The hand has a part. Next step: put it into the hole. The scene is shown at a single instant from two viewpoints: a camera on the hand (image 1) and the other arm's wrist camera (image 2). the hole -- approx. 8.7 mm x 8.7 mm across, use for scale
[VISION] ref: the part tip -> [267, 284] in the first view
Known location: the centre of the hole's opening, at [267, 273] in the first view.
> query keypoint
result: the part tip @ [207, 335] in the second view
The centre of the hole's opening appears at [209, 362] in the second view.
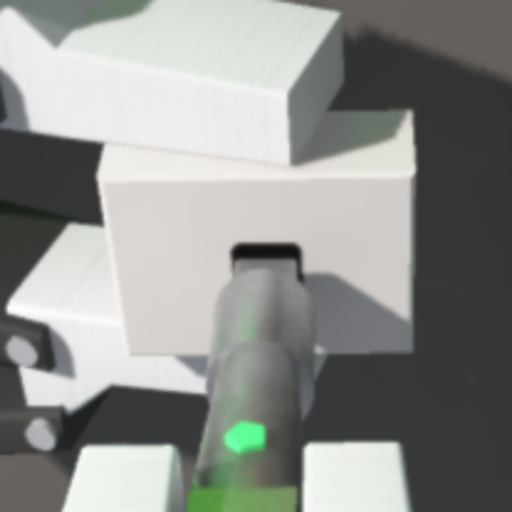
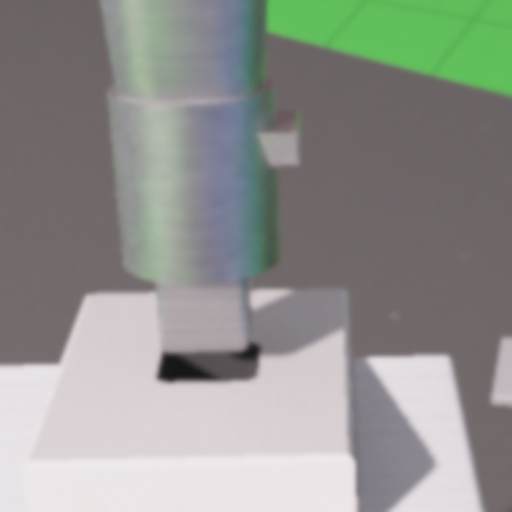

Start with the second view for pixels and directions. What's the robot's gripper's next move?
It's lined up and straight, so push it straight in.
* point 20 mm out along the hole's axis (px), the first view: [261, 367]
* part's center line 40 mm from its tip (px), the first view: [252, 493]
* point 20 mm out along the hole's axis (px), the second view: [194, 138]
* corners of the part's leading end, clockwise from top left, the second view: [167, 321], [252, 319], [249, 351], [160, 353]
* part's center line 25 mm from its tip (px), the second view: [188, 45]
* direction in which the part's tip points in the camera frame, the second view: [0.03, 0.87, 0.50]
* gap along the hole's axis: 0.25 cm
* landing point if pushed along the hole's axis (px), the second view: [209, 362]
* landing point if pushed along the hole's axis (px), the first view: [267, 273]
